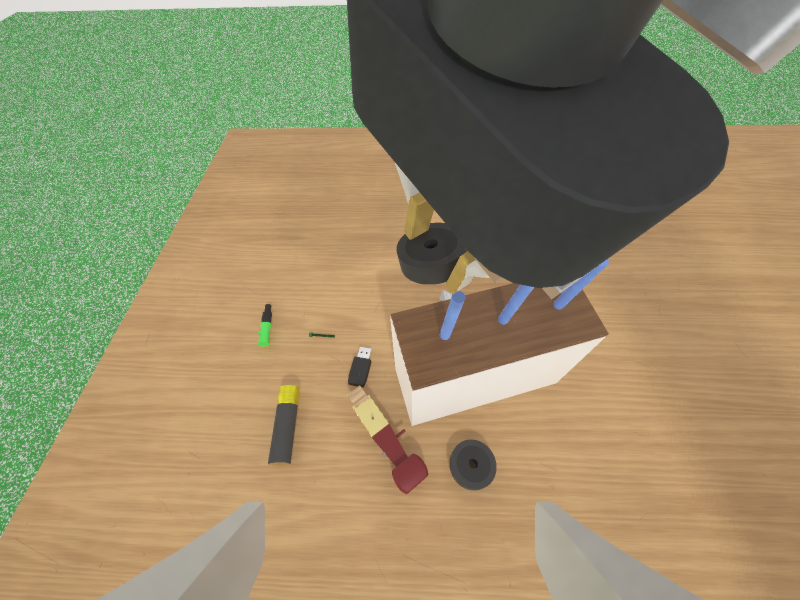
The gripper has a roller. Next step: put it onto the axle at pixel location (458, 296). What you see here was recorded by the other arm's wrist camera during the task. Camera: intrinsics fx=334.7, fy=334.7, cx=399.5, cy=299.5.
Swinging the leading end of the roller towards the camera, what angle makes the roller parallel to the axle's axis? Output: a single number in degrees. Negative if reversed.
-12
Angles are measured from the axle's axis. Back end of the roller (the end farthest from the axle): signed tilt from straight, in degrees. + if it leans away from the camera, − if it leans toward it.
12°
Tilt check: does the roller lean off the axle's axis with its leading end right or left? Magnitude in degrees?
Right, 16°
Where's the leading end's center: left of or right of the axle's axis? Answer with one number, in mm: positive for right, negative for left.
-17.8
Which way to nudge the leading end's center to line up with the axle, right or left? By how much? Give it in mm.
Right, 17.8 mm
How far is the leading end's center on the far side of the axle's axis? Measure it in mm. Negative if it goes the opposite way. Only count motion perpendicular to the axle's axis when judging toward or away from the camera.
14.1
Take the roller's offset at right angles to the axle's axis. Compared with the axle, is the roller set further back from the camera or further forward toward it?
Further back
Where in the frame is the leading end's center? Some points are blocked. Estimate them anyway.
[433, 261]
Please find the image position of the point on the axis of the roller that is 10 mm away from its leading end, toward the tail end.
[431, 247]
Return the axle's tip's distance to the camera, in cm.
18.4 cm
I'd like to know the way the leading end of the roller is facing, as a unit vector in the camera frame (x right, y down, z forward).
[0.19, 0.67, 0.72]
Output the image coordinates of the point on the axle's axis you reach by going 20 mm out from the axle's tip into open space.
[465, 278]
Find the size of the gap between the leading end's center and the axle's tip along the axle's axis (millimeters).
6.2 mm
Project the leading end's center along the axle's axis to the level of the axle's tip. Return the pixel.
[432, 267]
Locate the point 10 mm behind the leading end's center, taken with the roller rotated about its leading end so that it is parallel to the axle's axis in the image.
[435, 251]
